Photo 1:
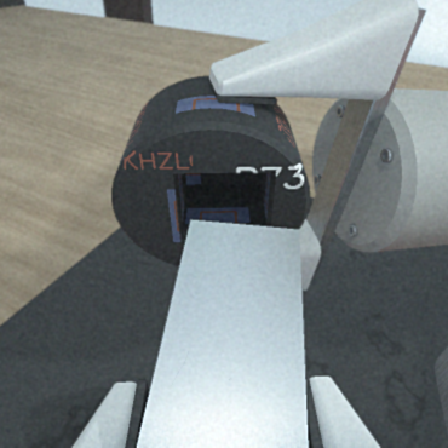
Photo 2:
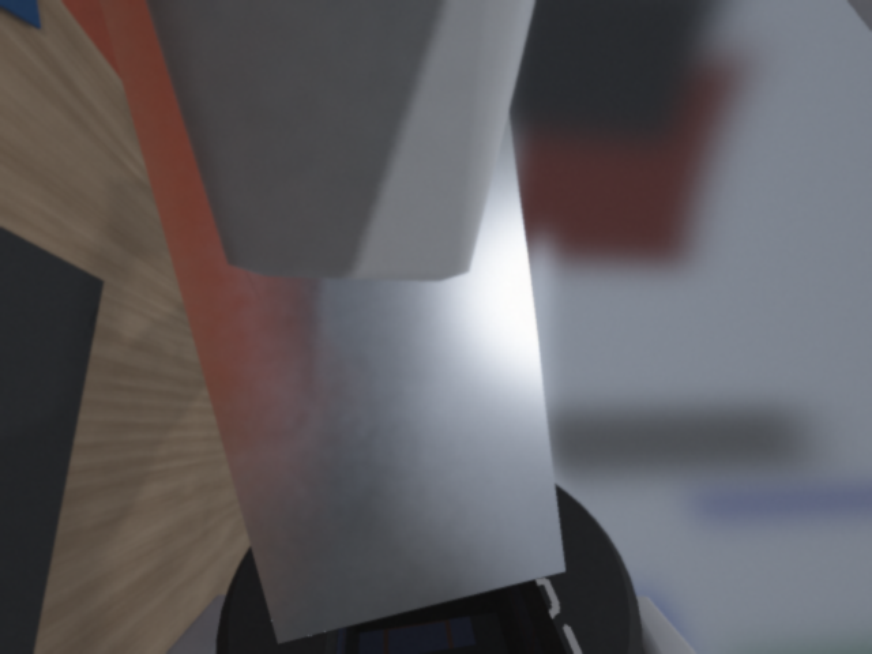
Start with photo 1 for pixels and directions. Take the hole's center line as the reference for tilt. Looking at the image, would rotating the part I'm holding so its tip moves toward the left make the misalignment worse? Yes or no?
No

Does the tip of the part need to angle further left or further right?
Further left

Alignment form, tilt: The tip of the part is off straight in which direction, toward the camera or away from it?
The tip is off straight by 7° toward the camera.

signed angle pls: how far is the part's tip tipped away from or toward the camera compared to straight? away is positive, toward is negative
-7°

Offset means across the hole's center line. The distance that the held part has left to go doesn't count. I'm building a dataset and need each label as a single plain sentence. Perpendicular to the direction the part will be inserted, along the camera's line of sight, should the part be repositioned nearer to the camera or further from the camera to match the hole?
It should be repositioned nearer to the camera.

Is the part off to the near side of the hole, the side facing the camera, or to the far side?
far

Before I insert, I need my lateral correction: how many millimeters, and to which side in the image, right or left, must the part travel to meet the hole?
4.6 mm, left

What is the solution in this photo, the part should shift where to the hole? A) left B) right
A

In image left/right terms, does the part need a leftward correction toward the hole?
Yes
